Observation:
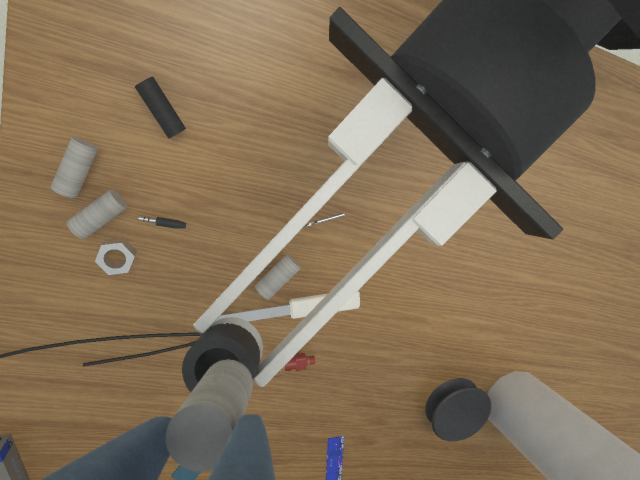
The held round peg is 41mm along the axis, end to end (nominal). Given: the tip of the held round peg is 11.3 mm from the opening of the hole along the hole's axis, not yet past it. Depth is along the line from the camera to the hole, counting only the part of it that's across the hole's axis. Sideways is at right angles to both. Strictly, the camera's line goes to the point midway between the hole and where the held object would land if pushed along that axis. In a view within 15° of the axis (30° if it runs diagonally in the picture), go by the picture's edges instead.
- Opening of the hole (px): [218, 371]
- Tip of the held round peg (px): [228, 384]
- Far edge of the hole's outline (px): [207, 391]
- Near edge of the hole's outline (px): [228, 350]
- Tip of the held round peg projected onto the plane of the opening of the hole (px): [234, 371]
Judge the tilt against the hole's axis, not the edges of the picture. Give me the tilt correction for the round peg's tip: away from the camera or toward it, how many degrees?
Toward the camera, 5°
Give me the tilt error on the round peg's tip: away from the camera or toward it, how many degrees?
Away from the camera, 5°
